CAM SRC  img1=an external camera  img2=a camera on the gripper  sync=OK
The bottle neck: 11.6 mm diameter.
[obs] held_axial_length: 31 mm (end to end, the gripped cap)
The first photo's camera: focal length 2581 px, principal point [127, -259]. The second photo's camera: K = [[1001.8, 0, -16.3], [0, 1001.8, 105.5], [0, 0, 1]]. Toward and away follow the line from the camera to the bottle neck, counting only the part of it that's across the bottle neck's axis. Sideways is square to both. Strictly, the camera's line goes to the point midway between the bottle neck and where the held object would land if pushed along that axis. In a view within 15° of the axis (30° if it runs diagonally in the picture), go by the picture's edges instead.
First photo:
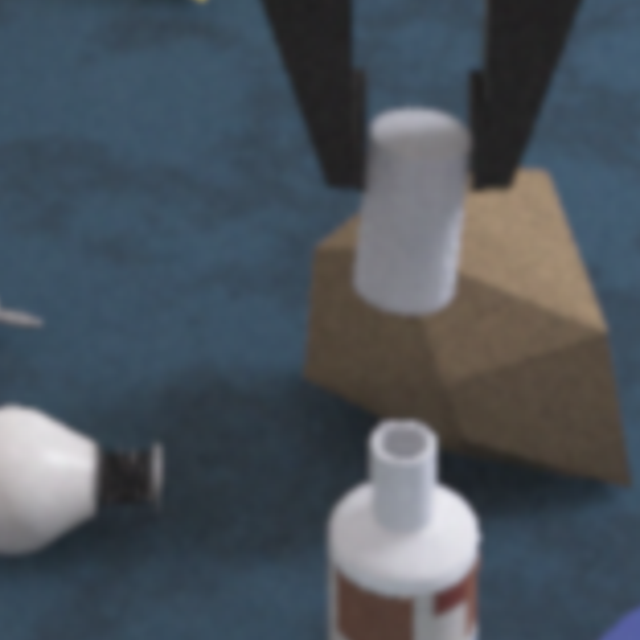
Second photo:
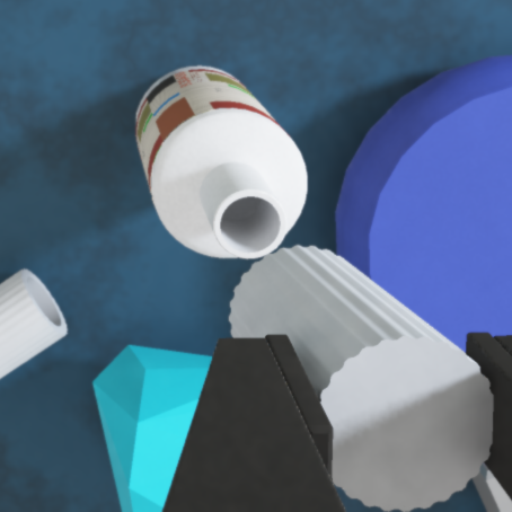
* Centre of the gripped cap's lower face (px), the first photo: [403, 285]
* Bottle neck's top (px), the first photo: [403, 441]
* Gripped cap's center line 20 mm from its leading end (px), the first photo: [414, 188]
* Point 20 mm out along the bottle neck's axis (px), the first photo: [403, 354]
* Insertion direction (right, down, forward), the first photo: [0.04, 0.90, 0.43]
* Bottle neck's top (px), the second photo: [250, 224]
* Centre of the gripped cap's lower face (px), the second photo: [298, 313]
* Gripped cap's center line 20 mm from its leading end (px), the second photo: [361, 378]
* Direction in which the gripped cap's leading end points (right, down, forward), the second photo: [-0.02, -0.14, 0.99]
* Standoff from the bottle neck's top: 35.0 mm
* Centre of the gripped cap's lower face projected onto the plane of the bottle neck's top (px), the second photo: [249, 222]
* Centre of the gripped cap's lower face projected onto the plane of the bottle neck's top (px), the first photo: [402, 440]
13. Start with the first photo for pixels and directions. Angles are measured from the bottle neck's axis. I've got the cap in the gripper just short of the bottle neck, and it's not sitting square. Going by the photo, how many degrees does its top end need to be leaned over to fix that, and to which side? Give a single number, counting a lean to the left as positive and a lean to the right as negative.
6°
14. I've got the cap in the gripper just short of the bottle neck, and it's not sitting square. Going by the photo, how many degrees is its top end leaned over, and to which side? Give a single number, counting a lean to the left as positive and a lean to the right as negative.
-6°
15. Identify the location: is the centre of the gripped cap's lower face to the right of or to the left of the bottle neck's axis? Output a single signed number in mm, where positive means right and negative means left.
-0.2
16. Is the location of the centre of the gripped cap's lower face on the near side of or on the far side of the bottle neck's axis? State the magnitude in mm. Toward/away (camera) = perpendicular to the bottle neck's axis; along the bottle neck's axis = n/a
0.4 mm to the far side
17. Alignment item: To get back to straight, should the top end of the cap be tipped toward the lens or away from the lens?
The top end should be tipped 4° toward the lens.
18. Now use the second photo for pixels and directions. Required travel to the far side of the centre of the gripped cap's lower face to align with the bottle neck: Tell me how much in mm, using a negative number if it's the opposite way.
0.4
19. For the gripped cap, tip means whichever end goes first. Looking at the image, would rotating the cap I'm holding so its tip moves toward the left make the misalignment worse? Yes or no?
Yes
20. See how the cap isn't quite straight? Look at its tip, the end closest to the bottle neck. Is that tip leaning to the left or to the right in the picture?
Left
